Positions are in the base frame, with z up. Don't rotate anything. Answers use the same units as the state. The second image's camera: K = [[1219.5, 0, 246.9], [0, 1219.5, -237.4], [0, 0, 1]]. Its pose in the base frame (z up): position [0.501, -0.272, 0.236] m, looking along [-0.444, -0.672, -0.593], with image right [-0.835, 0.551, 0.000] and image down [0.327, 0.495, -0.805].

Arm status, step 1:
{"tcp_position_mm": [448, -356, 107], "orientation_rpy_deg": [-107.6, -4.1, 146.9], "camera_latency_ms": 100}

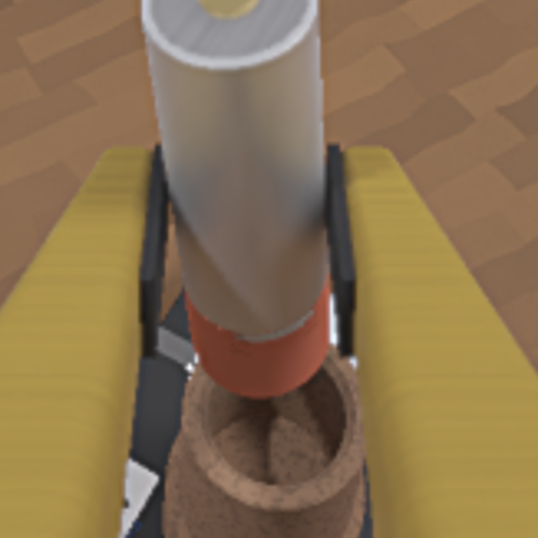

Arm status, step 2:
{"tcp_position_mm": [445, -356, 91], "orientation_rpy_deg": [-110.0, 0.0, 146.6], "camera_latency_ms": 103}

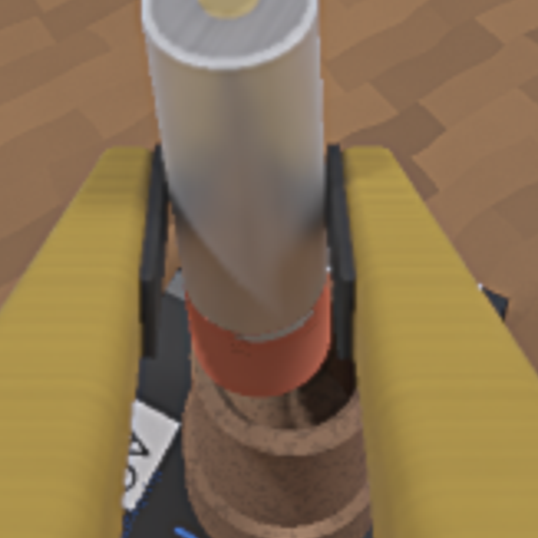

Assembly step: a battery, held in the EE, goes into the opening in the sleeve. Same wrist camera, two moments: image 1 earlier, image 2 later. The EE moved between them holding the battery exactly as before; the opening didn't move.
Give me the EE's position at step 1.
[448, -356, 107]

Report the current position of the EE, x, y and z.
[445, -356, 91]

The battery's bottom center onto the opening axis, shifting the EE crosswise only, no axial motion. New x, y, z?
[441, -354, 91]
